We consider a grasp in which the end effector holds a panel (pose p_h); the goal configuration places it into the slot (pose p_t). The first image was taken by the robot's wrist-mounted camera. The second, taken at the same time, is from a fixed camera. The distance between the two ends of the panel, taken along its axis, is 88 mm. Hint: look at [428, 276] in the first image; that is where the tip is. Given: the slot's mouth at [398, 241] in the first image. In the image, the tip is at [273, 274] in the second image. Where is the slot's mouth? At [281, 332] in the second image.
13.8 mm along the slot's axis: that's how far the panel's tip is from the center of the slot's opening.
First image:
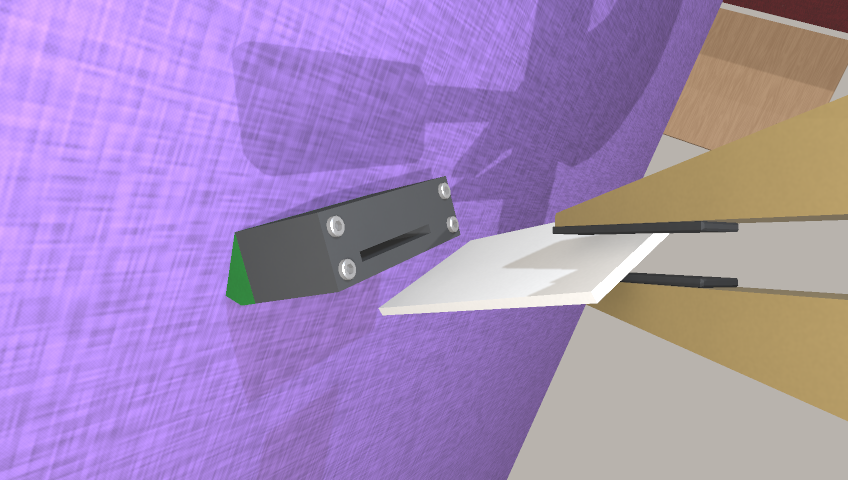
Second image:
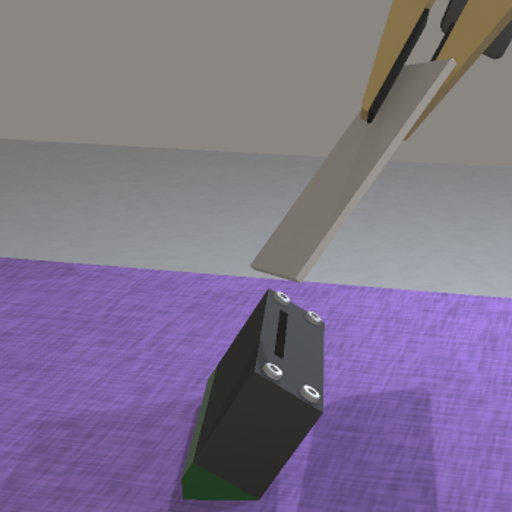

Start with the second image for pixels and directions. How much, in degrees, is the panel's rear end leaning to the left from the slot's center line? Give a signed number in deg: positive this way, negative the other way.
-1
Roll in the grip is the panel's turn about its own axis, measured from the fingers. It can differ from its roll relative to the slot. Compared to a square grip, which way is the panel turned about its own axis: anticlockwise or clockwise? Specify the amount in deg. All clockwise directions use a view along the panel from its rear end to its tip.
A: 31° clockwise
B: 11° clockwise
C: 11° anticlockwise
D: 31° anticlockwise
D
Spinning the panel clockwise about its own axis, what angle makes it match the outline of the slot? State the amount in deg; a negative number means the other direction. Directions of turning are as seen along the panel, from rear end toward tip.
13
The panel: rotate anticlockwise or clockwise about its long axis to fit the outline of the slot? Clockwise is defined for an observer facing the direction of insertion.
Clockwise
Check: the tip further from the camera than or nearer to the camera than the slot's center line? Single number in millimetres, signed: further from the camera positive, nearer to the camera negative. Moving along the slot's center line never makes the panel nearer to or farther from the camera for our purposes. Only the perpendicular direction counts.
5.8
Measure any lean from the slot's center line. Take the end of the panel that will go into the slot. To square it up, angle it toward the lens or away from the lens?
Away from the lens
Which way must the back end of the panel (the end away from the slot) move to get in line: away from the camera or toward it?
Toward it
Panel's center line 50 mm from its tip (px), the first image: [530, 260]
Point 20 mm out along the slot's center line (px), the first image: [446, 232]
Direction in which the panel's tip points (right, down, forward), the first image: [-0.53, 0.13, 0.84]
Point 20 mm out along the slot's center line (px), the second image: [313, 285]
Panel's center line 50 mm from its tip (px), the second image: [358, 155]
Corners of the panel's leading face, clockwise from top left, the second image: [249, 265], [295, 278], [301, 283], [255, 270]
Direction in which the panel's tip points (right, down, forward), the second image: [-0.57, 0.82, -0.04]
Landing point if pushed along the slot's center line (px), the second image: [252, 306]
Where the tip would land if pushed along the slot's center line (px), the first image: [394, 280]
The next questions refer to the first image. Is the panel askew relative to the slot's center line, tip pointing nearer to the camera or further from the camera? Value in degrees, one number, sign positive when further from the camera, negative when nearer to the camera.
24
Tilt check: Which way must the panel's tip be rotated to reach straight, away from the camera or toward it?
The tip must be rotated 24° toward the camera.
